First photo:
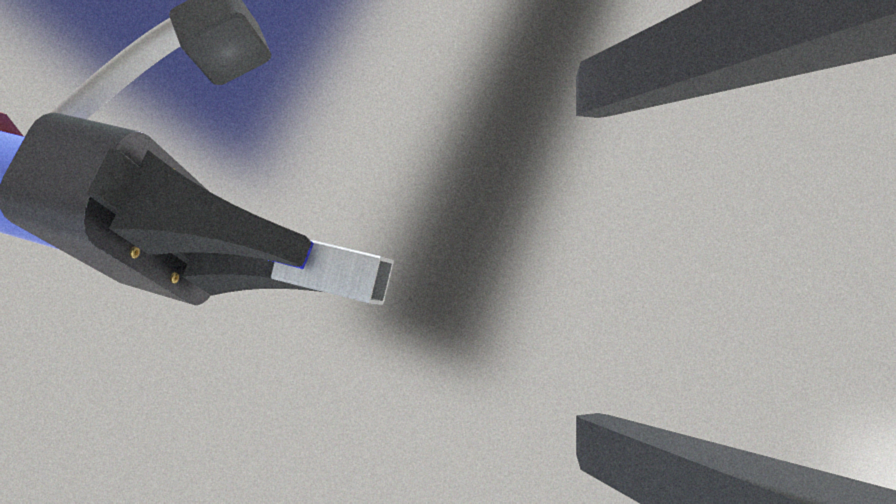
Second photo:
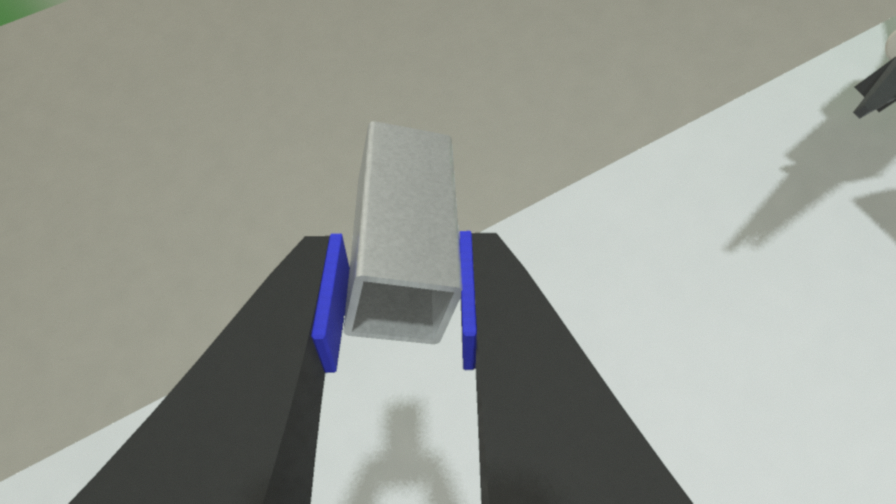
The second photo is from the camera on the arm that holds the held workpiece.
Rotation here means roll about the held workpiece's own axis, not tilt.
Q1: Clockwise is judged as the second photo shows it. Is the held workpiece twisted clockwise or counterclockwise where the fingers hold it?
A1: clockwise
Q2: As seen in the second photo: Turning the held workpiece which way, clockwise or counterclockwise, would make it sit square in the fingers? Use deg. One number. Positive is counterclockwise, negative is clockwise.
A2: +16
